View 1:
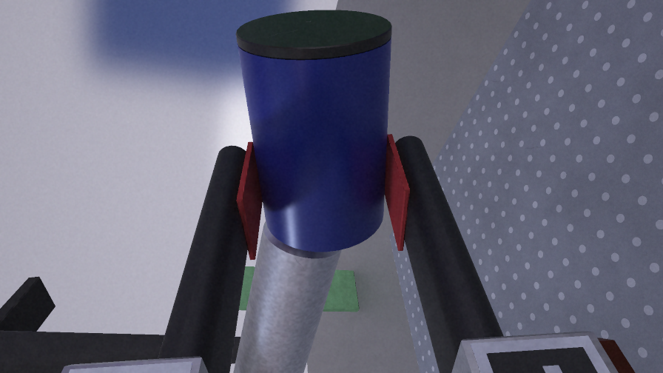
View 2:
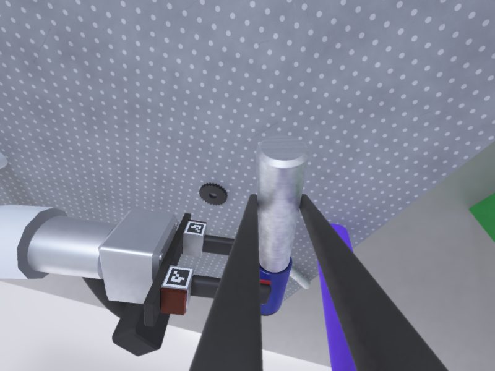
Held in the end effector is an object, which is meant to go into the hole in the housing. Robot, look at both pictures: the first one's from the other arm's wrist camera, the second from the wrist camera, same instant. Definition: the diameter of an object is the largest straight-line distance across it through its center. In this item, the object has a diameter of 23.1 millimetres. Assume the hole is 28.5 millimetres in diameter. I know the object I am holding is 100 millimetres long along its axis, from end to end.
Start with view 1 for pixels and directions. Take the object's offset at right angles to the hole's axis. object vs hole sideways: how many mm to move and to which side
6 mm, right
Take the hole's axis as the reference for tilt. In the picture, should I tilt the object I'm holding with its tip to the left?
Yes
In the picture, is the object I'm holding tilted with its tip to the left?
No
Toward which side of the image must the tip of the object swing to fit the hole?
Left
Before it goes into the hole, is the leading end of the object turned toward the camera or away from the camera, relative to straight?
away
